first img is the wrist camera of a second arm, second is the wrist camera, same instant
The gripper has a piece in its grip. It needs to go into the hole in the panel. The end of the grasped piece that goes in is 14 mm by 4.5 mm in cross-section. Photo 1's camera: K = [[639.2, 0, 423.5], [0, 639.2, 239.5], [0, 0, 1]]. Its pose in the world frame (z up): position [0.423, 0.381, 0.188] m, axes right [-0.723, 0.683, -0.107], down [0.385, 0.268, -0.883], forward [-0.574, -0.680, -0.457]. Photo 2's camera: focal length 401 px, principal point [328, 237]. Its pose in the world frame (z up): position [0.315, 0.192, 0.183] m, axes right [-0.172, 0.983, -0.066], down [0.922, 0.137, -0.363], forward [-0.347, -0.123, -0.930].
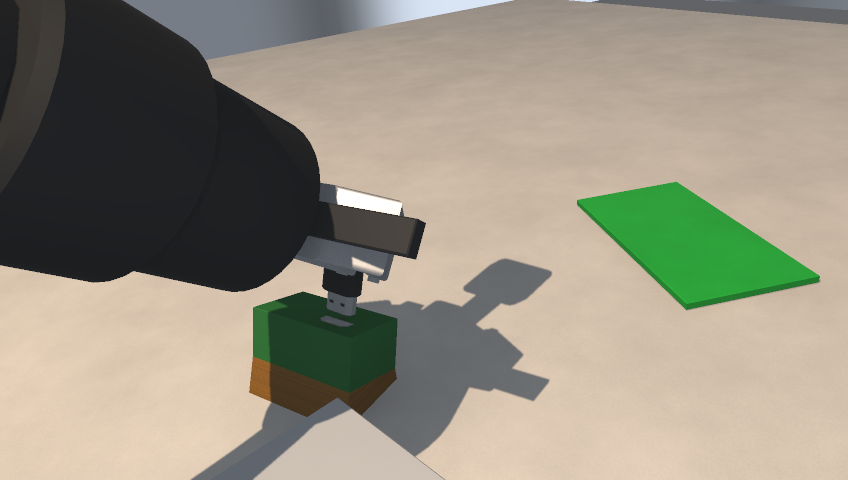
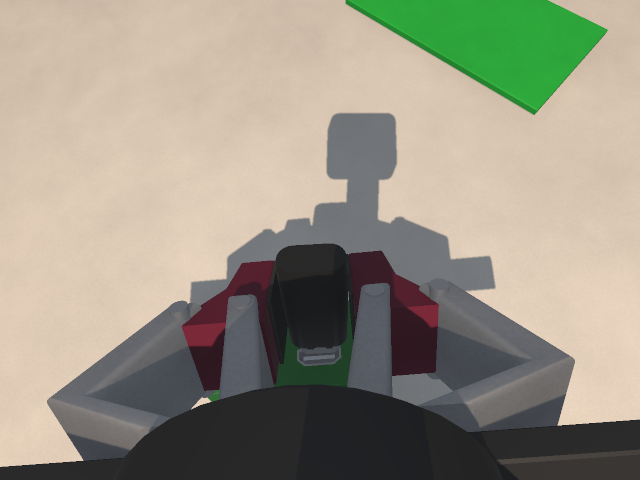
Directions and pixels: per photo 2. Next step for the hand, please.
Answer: Swing the piece's back end 3° left, pivoting on its leading end. Move the piece 1.2 mm left and 1.1 mm toward the camera. Then push it straight in.
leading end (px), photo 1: [339, 311]
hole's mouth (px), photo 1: [335, 321]
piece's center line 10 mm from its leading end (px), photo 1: [341, 289]
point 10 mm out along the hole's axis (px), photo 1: [336, 299]
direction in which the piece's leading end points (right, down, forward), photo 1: [-0.12, 0.97, 0.22]
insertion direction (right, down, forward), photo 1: [-0.06, 0.97, 0.22]
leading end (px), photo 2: [320, 347]
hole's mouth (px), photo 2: [319, 356]
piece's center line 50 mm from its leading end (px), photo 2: [311, 259]
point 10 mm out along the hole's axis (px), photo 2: [316, 344]
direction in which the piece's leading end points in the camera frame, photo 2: [0.03, 0.66, 0.75]
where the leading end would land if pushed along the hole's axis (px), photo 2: [321, 352]
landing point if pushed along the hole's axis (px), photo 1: [339, 321]

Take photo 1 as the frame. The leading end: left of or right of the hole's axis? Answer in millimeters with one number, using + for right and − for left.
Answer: +1.6

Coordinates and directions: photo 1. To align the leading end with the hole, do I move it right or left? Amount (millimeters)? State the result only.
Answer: left, 1.6 mm
